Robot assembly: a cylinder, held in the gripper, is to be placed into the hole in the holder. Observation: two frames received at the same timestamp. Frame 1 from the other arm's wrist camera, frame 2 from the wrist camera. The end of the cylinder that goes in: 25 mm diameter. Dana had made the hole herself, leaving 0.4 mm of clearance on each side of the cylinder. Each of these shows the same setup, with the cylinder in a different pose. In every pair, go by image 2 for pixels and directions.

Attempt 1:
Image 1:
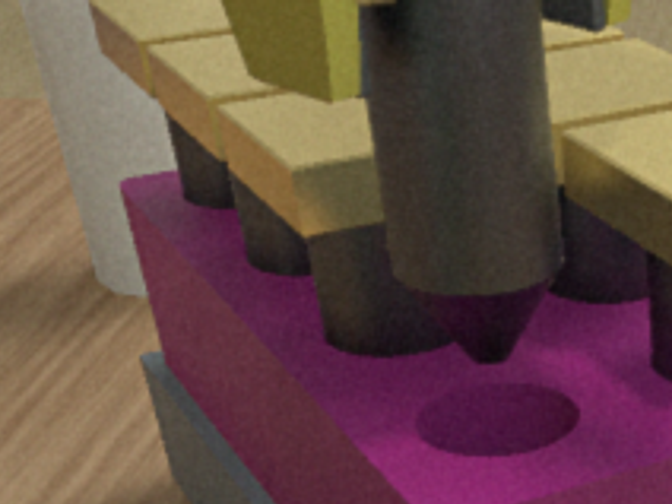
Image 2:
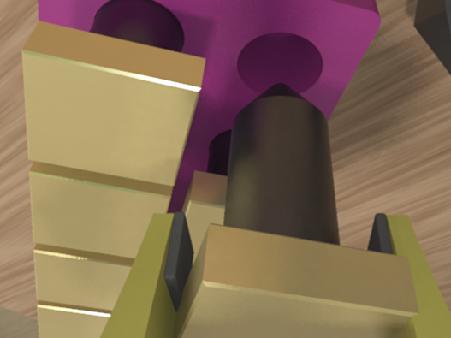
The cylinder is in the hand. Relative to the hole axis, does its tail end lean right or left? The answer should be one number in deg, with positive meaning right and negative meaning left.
0
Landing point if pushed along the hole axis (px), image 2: (279, 66)
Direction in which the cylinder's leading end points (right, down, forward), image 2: [0.02, -0.67, 0.74]

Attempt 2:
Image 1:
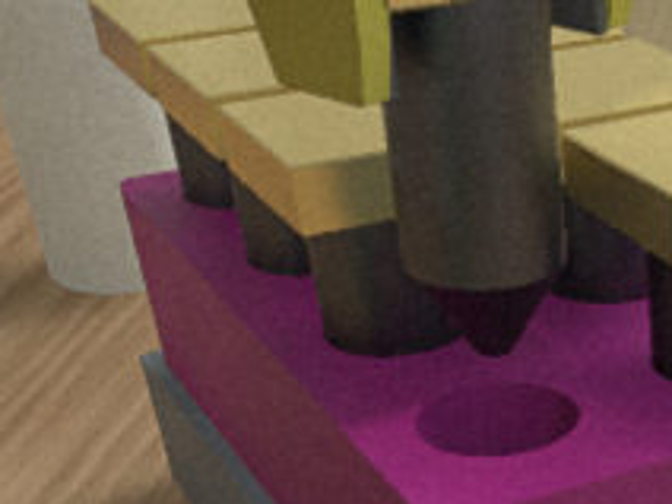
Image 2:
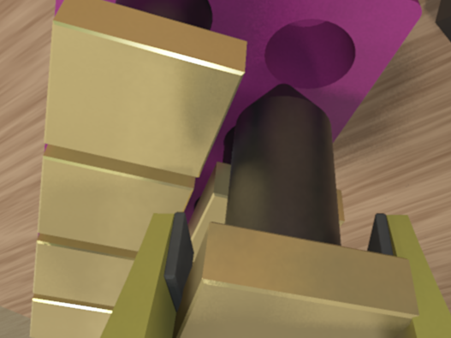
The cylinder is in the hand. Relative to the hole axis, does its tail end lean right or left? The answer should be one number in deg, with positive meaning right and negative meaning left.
-1
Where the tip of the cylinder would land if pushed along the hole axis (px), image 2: (283, 74)
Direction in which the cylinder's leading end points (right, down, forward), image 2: [0.04, -0.67, 0.74]

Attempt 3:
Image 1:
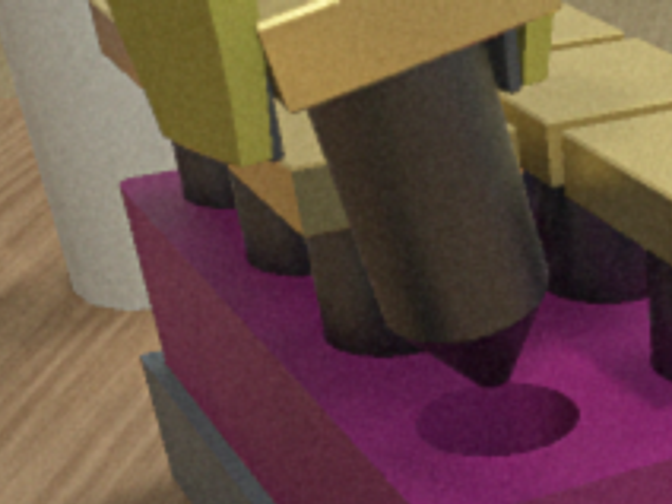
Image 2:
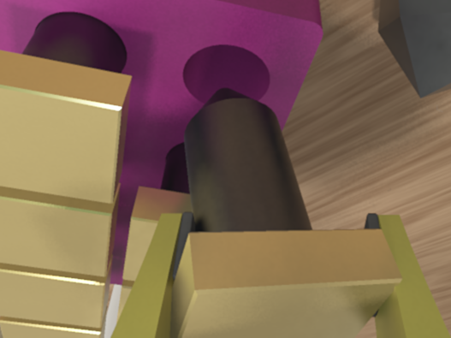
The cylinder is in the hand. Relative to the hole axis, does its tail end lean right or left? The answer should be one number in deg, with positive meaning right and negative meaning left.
12
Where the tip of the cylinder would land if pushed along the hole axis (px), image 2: (226, 78)
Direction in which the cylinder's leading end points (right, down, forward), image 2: [-0.20, -0.64, 0.74]

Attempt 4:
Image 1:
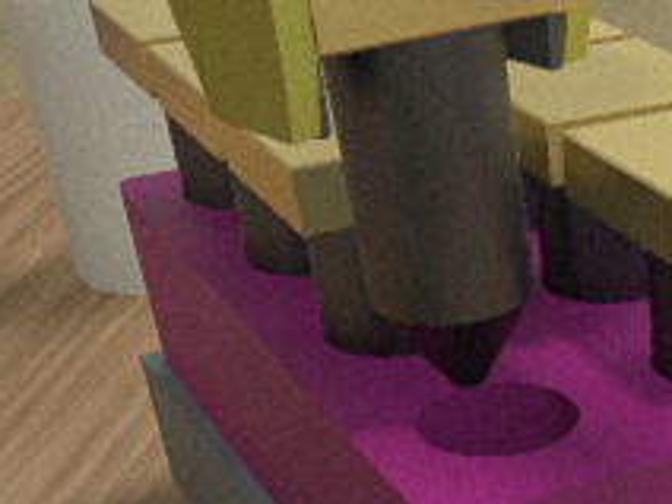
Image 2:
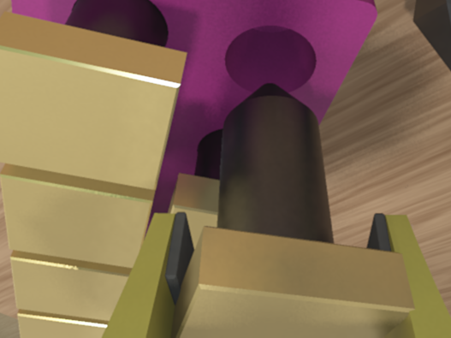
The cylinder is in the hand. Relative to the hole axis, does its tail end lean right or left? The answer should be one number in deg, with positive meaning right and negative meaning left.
2
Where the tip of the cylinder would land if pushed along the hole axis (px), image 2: (269, 79)
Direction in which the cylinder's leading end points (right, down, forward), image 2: [-0.01, -0.67, 0.74]

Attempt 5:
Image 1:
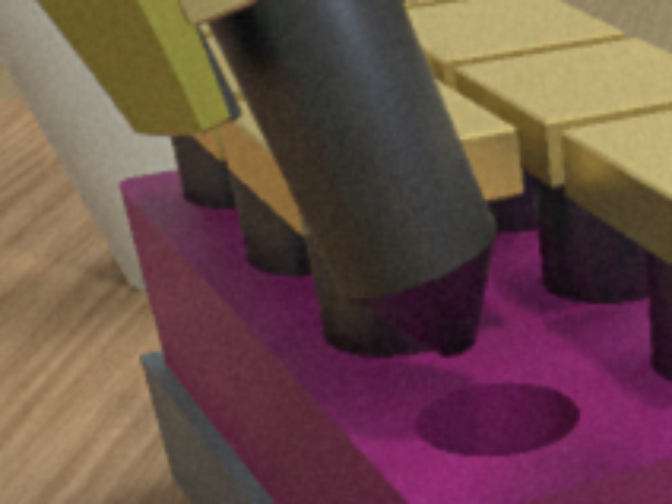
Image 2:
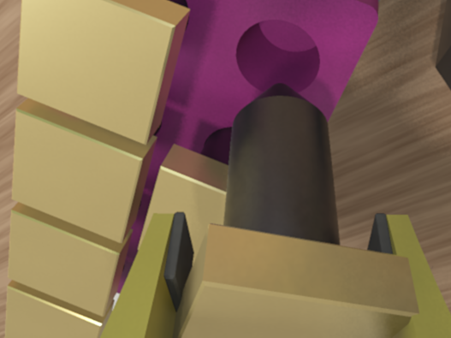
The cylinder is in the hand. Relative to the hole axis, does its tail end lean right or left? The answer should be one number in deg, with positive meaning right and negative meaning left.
14
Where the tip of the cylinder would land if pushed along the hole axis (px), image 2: (287, 70)
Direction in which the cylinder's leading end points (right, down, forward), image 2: [0.02, -0.67, 0.74]

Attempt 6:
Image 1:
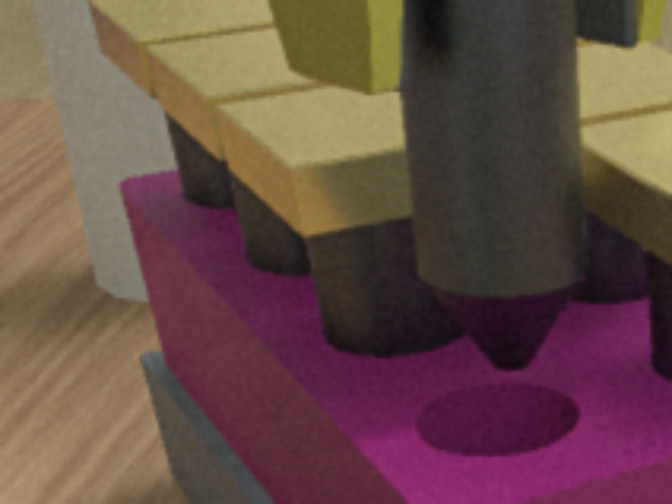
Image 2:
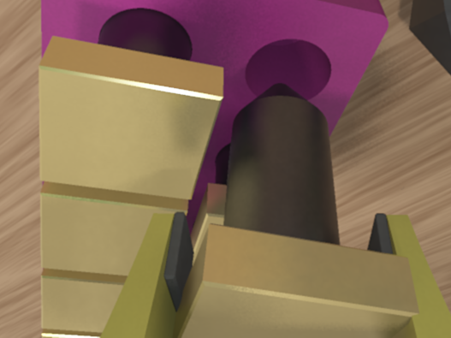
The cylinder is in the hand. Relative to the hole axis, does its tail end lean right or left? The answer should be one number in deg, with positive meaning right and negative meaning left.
-4
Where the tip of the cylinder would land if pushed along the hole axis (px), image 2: (278, 71)
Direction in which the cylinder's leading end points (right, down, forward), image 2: [0.02, -0.67, 0.74]
